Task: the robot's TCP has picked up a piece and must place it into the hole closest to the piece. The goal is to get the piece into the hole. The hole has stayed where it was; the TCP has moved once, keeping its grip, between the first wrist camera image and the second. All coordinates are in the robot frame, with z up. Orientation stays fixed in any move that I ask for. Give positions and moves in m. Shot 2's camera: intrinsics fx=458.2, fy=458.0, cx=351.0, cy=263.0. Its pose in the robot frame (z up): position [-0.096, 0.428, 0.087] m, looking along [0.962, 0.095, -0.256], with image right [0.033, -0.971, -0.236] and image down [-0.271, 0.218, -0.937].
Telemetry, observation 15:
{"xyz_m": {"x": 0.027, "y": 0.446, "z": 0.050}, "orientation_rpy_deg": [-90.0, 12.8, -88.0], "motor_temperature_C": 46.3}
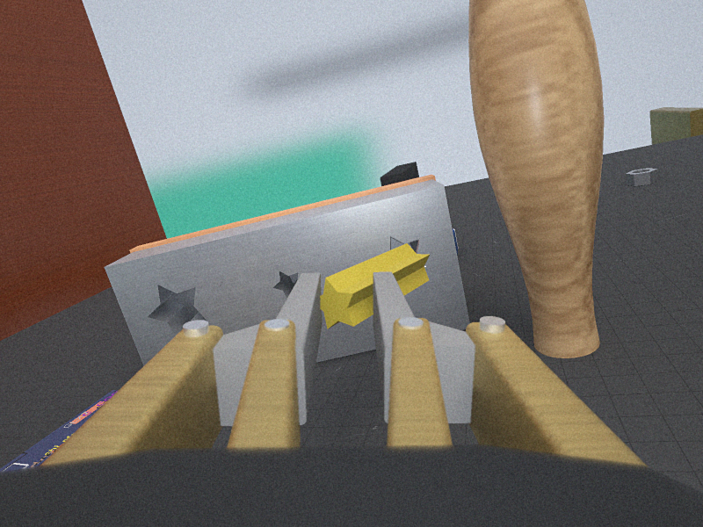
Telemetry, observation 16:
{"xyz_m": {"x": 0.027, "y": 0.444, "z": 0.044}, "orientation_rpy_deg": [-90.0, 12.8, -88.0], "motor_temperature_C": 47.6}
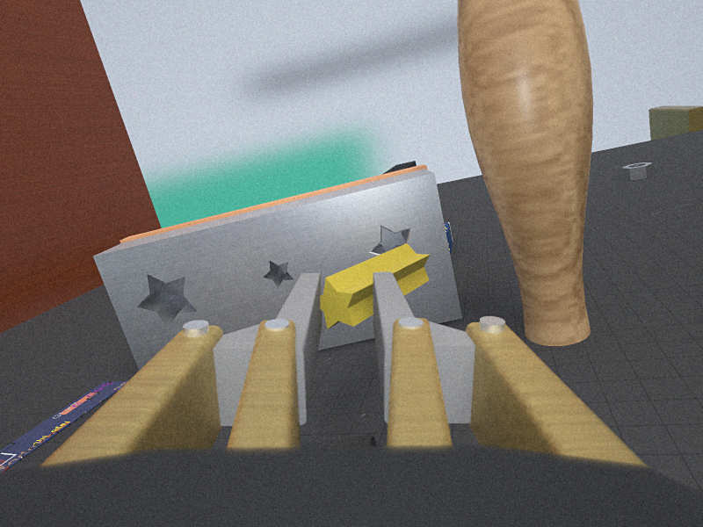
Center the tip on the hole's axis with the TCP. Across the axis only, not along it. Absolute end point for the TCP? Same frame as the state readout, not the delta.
{"x": 0.027, "y": 0.448, "z": 0.044}
